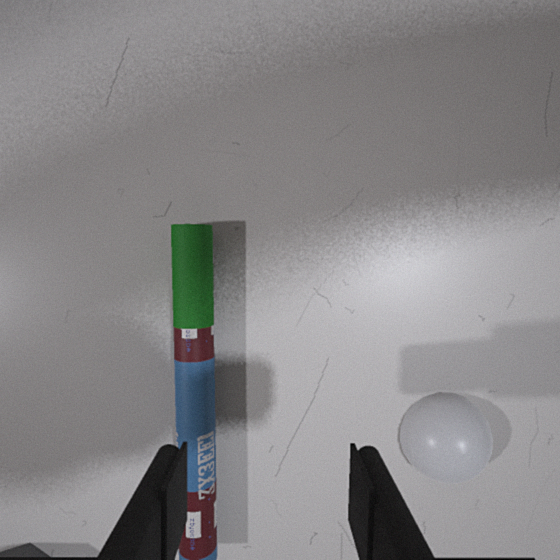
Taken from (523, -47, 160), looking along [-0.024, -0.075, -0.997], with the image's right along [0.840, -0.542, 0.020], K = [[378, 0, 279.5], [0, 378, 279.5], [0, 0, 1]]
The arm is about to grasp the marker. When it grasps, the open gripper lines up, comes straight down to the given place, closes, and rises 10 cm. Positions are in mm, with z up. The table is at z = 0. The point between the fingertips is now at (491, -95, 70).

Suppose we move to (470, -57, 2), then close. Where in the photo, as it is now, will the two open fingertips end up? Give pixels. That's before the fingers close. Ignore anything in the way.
(133, 337) and (228, 338)

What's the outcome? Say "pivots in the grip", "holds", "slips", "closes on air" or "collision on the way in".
holds
